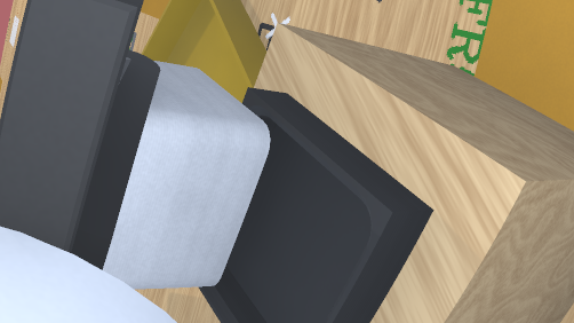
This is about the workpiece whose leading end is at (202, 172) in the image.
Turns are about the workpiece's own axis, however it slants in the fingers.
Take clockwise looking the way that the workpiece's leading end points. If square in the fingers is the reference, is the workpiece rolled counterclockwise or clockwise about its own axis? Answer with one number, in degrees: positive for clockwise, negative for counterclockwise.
-3
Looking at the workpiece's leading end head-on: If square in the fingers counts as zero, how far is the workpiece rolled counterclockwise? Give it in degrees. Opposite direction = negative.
-3
